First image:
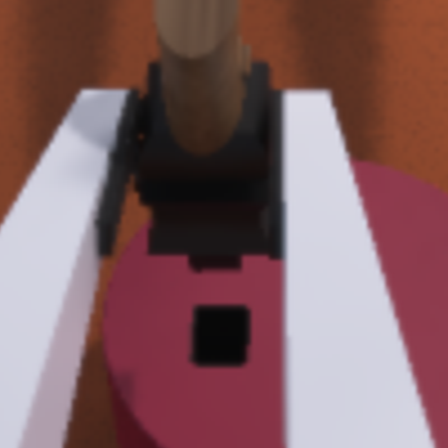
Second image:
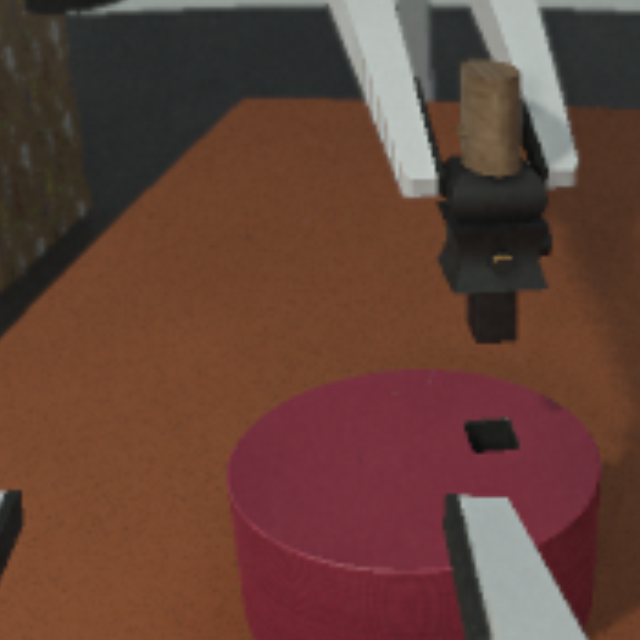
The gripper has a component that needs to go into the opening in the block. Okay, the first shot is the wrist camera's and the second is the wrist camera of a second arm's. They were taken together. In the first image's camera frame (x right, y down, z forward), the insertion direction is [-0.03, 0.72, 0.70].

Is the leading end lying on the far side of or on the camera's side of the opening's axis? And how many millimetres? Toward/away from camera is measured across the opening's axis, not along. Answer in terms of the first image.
0 mm
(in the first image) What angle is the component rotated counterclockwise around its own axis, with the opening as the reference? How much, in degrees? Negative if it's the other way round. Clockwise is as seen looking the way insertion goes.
0
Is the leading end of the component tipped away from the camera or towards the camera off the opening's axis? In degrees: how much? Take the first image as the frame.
5° away
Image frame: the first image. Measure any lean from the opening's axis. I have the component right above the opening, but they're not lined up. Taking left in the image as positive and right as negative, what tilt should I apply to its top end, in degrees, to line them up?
-2°
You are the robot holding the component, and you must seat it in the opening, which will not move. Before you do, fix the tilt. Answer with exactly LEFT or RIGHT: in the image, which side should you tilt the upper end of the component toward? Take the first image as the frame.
RIGHT
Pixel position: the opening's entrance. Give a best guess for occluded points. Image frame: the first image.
(220, 334)
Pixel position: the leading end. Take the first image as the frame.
(217, 244)
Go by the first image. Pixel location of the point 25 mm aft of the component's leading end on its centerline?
(209, 149)
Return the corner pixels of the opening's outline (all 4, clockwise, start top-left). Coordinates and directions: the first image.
(194, 305), (248, 306), (246, 364), (190, 364)
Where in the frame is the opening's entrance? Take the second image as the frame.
(491, 434)
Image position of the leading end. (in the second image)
(491, 333)
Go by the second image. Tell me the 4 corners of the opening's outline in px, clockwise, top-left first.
(464, 422), (508, 418), (519, 448), (474, 452)
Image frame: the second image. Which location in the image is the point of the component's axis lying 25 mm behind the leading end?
(491, 220)
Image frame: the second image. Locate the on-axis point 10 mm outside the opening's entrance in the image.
(491, 395)
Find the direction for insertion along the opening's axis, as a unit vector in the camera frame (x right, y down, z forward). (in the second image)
[0.06, 0.81, 0.58]
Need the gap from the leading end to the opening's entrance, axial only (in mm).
25
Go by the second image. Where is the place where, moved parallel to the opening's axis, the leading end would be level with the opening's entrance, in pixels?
(491, 435)
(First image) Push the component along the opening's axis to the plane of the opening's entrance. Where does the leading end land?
(220, 334)
